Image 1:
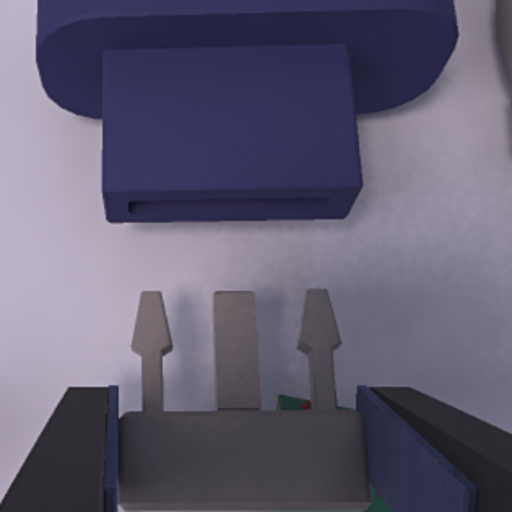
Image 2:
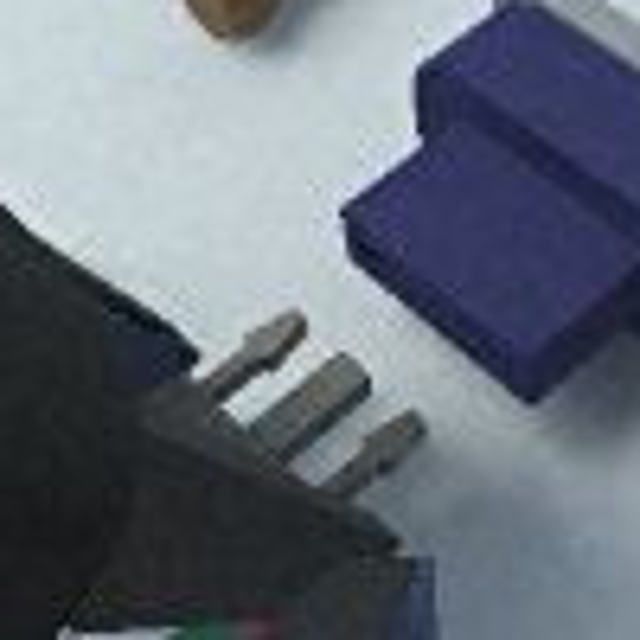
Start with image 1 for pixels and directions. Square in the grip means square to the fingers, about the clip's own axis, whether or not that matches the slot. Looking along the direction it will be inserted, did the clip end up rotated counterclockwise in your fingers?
Yes
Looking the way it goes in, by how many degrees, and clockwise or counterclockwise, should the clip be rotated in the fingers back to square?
It should be rotated 2.6° clockwise back to square.
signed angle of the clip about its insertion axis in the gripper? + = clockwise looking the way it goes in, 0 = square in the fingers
-2.6°
